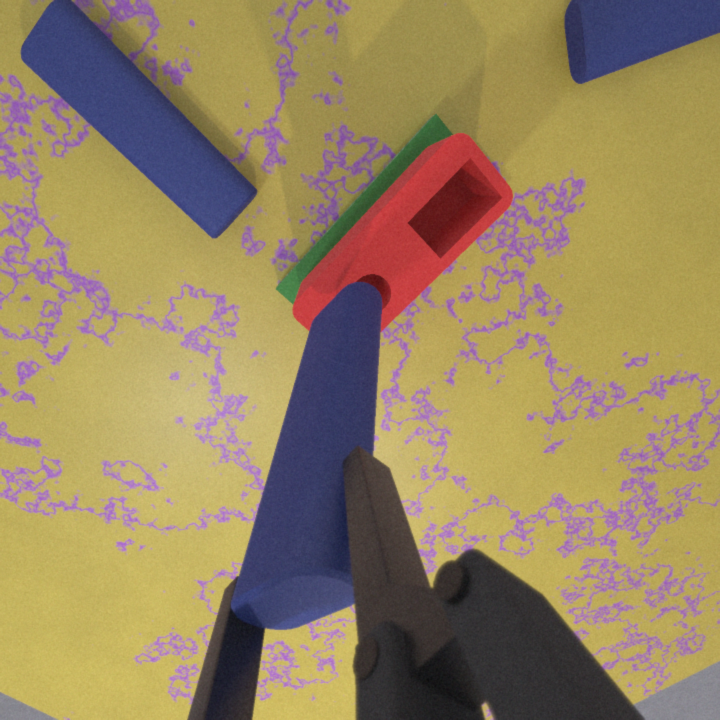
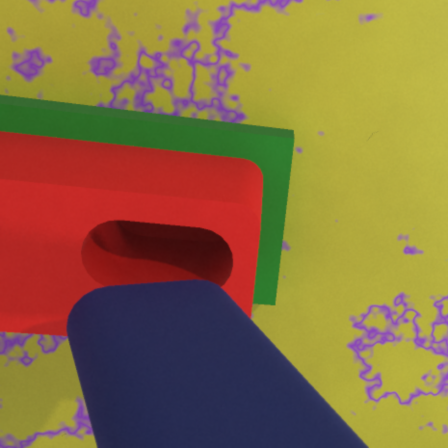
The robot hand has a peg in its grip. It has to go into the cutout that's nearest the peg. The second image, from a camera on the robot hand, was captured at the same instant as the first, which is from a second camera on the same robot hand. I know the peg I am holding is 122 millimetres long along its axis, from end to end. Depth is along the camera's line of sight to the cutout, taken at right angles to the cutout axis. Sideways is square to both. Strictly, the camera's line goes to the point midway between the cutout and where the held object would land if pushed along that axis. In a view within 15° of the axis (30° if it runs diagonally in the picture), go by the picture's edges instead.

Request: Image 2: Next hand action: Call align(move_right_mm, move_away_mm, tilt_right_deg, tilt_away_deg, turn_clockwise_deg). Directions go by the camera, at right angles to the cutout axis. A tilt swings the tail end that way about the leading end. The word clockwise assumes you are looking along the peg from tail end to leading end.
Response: align(-3.9, -6.3, -15, 11, 4)
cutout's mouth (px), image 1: (357,307)
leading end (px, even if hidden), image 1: (345,314)
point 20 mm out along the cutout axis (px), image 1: (359,319)
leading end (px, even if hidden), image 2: (152,319)
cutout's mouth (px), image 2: (158,258)
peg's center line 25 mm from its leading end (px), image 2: (172,354)
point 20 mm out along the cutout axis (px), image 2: (147,286)
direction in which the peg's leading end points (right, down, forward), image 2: [-0.45, -0.20, 0.87]
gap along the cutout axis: 23.6 mm
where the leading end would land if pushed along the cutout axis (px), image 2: (164,283)
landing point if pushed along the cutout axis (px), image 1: (344,301)
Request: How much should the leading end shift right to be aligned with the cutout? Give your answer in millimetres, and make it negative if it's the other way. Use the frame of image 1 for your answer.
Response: 6.6
